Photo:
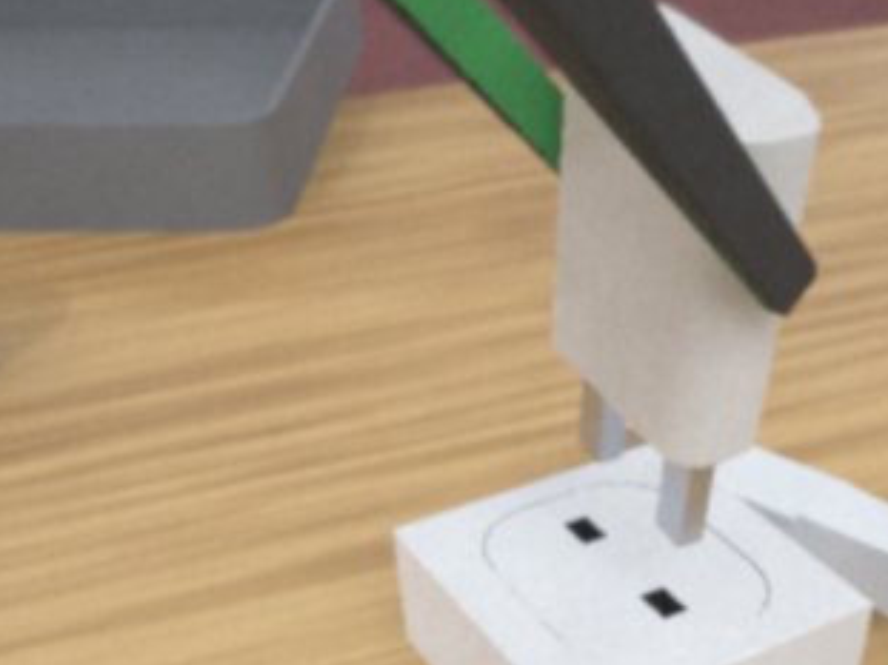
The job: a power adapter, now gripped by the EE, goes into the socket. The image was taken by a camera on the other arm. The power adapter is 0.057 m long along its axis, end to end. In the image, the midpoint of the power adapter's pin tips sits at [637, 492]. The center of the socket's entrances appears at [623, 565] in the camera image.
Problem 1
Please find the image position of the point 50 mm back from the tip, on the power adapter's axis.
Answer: [682, 118]
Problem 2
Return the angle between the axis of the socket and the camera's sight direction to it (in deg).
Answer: 54.6 deg
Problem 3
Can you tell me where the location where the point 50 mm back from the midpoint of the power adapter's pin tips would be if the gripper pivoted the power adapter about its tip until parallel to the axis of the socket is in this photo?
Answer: [653, 109]
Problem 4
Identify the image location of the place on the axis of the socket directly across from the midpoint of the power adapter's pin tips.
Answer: [625, 496]
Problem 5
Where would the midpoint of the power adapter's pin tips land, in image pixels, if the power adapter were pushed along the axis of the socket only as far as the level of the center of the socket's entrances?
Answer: [634, 561]
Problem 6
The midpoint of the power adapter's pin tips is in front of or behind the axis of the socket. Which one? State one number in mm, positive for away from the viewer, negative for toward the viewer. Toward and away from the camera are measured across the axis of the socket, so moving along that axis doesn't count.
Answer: +1
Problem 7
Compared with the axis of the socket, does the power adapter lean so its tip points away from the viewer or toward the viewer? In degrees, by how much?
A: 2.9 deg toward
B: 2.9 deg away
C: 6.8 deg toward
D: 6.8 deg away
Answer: B
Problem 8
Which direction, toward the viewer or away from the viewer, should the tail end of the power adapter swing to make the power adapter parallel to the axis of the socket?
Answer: Away
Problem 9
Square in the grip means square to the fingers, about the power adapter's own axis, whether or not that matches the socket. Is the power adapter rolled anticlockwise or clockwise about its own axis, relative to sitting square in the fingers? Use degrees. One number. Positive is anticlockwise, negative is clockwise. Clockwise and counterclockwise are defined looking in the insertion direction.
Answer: -2.0
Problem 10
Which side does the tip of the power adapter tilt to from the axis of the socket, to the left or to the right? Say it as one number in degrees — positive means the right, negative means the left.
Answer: -3.9
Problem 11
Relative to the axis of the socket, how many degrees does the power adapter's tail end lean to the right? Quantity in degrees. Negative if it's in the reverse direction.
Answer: +3.9
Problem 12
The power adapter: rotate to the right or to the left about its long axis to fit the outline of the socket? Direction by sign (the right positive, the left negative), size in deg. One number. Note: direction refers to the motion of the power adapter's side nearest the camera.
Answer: +2.0
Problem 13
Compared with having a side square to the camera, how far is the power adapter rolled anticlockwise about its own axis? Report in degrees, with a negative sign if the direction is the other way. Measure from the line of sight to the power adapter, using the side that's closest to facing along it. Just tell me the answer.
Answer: +35.4
